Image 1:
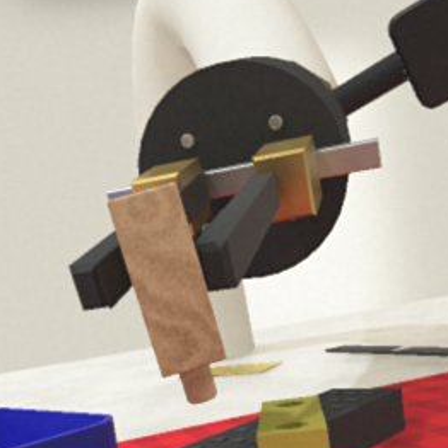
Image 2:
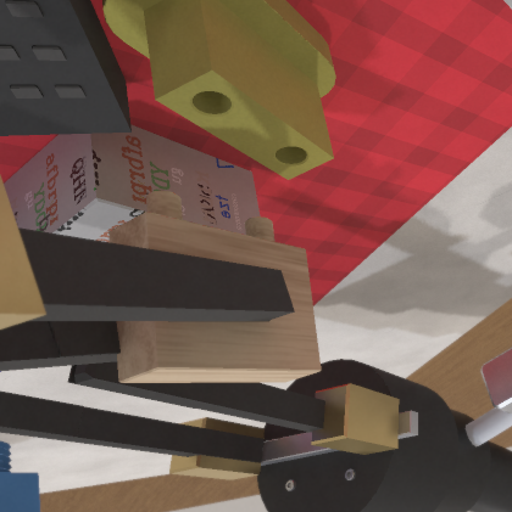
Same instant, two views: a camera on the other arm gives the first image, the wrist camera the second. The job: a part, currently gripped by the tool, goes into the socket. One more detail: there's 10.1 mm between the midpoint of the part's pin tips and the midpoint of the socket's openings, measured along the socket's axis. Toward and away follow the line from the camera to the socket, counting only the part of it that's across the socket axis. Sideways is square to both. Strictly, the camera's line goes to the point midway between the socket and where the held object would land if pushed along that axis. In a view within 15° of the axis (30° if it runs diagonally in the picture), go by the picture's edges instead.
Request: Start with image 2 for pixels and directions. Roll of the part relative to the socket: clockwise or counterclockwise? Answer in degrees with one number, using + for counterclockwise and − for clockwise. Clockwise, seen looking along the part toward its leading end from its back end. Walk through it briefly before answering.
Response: Across its leading end, its midline runs from (148, 191) to (269, 223)
Matched to the socket, that would run from (158, 187) to (260, 226)
So it's rolled about 11° counterclockwise
So: 11
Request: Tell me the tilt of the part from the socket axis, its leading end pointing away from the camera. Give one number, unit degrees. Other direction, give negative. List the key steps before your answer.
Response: Leading end at (214, 209)
30 mm back along its center line: (225, 318)
If it were straight, that would be at (230, 311)
The difference has a component of 7.6 px away from the camera
At about 1.68 px/mm, that's 7.6 / 1.68 = 4.5 mm
Its back end leans asin(4.5 / 30) = 9° that way, so its leading end points towards the camera
So: -9
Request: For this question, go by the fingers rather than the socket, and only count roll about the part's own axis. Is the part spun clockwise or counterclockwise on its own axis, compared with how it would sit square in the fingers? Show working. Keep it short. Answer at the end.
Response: Across its leading end, its midline runs from (148, 191) to (269, 223)
Square in the fingers, that would run from (168, 184) to (252, 228)
So it's rolled about 21° counterclockwise
So: Counterclockwise
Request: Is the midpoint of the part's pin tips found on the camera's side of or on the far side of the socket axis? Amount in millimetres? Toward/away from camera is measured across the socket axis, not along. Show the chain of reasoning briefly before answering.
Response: Image 2: leading end at (214, 209), socket at (255, 132)
Image 1: leading end at (198, 388), socket at (290, 413)
Let g be the gap along the axis, d the offset away from image 2's camera, and s the offset to the right in image 2
s ≈ -12.0 mm
In image 2 it looks 18.9 mm out along the axis: 0.78 g + 0.63 d + 0.03 s = 18.9
In image 1 it looks 8.6 mm out along the axis: 0.98 g - 0.15 d - 0.13 s = 8.6
Solving: g = 10.0 mm, d = 18.2 mm
So: 18.2 mm to the far side
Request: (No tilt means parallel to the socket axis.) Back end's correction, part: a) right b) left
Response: a
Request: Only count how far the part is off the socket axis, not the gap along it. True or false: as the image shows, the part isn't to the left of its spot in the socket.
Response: False
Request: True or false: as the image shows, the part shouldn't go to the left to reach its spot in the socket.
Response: True
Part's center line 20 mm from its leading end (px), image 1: (173, 307)
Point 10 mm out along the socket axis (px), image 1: (285, 373)
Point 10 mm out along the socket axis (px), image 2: (261, 165)
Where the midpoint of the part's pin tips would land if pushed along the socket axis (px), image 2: (209, 176)
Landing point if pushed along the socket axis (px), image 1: (204, 429)
